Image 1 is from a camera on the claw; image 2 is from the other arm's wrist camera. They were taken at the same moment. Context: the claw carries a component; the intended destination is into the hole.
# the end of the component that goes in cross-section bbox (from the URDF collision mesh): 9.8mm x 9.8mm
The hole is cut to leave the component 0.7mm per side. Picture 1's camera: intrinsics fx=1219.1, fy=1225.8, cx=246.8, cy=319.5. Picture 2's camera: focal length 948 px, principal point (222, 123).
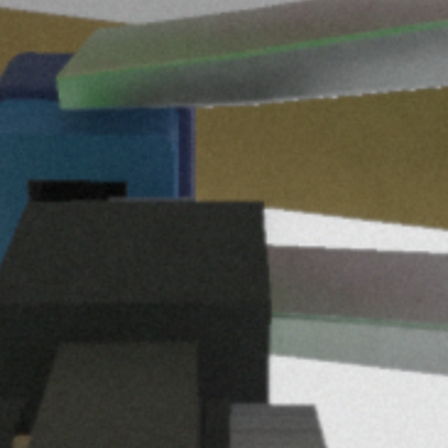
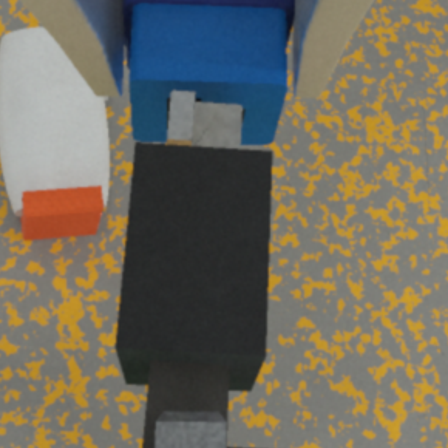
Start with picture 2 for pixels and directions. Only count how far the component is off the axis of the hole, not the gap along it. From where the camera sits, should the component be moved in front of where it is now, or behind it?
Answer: behind

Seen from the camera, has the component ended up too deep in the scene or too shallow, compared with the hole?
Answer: Too shallow
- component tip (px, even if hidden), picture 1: (154, 236)
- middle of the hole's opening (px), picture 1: (79, 226)
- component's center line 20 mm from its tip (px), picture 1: (143, 311)
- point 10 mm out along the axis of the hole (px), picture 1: (68, 263)
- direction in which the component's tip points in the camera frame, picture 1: [-0.01, -0.43, 0.90]
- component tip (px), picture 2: (206, 107)
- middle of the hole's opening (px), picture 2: (205, 114)
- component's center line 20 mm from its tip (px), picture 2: (197, 245)
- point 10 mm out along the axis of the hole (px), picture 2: (204, 177)
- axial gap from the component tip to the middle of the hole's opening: 3 mm
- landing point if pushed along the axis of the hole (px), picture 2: (206, 88)
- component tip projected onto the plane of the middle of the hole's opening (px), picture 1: (156, 225)

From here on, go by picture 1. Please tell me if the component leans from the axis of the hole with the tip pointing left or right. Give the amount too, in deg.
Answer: 0°
